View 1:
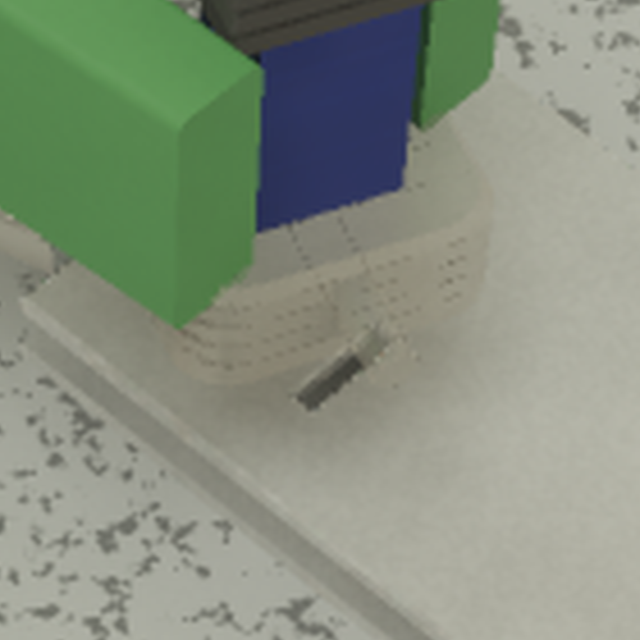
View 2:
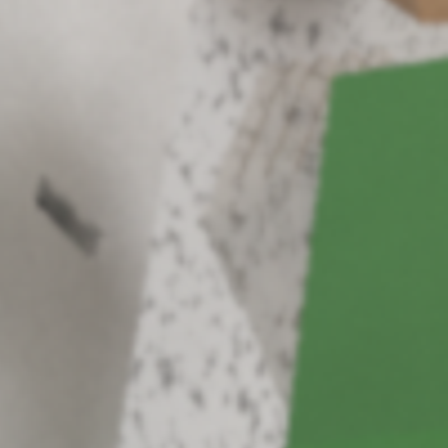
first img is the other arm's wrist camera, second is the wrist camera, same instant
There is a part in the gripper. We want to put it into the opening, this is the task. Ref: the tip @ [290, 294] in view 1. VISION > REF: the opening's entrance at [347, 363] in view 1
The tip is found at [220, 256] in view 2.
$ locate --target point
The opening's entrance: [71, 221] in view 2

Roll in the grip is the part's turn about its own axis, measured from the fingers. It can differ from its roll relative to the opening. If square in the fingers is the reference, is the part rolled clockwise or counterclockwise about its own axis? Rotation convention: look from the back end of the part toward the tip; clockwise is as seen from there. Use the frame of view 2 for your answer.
clockwise
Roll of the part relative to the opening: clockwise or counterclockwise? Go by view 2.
clockwise
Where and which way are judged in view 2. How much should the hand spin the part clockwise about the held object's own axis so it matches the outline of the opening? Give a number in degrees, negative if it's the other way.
-24
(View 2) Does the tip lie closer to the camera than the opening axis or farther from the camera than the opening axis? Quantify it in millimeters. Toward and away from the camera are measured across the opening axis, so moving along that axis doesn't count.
farther, 3 mm
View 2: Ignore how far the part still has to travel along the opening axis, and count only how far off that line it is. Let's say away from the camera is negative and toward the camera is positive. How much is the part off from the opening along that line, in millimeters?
-3 mm
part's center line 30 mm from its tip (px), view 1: [306, 31]
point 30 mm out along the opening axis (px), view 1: [368, 116]
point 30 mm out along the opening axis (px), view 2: [423, 169]
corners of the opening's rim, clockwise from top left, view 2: [43, 179], [103, 238], [98, 261], [37, 202]
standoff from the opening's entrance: 11 mm
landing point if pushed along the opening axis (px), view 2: [94, 274]
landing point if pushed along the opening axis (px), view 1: [284, 381]
